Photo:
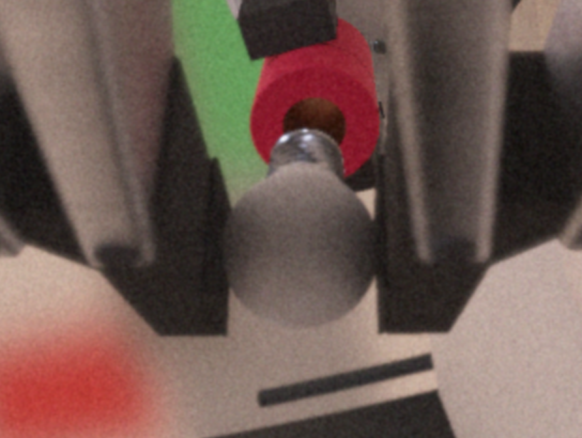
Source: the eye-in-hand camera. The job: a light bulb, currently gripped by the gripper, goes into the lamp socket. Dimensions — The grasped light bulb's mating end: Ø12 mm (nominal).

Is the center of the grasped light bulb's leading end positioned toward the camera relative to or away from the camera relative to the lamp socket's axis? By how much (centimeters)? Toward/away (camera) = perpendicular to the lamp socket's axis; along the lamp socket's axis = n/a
toward, 0.65 cm

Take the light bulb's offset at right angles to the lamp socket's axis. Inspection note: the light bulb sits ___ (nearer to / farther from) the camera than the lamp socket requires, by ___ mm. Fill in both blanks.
Nearer to, 6.5 mm

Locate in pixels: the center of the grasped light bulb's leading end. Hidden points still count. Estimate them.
(306, 161)

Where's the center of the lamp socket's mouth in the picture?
(314, 127)

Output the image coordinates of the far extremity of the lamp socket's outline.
(312, 156)

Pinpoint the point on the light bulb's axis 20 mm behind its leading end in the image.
(301, 229)

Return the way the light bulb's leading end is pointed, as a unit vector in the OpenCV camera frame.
[-0.02, -0.51, 0.86]

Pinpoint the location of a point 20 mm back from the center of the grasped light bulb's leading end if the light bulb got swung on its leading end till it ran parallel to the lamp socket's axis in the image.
(301, 229)

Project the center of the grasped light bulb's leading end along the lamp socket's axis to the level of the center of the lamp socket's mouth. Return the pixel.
(311, 95)
